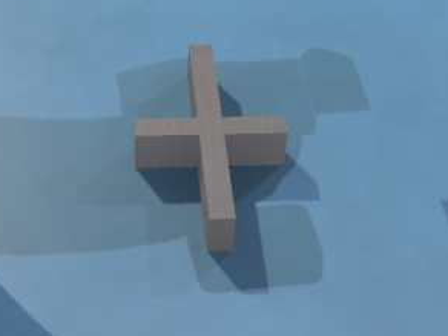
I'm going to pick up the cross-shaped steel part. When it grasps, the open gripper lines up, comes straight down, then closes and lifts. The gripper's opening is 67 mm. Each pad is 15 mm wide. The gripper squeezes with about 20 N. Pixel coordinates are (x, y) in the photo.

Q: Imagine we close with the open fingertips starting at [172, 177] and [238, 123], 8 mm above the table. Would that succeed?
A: Yes
